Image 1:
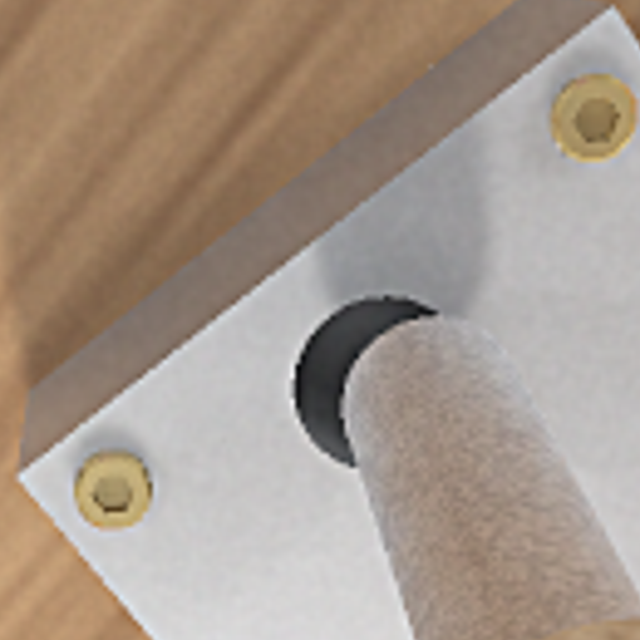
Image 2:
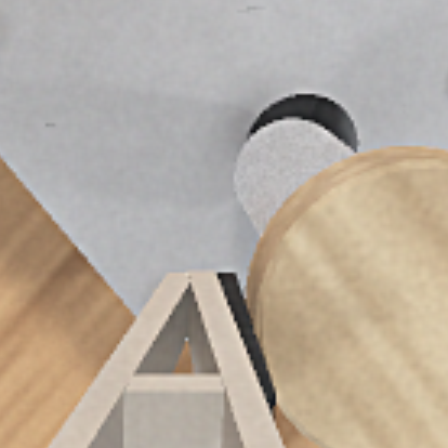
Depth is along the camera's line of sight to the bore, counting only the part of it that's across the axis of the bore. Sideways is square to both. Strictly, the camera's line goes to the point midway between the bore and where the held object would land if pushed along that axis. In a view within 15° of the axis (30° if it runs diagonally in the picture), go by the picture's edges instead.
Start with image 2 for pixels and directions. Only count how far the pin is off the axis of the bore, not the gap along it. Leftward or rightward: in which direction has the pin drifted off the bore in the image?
Leftward
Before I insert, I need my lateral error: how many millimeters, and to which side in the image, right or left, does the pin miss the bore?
3 mm, left
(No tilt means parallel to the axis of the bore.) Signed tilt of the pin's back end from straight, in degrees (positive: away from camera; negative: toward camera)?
-8°
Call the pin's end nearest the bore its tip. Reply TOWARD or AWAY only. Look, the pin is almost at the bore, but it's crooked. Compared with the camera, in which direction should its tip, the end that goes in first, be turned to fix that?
TOWARD
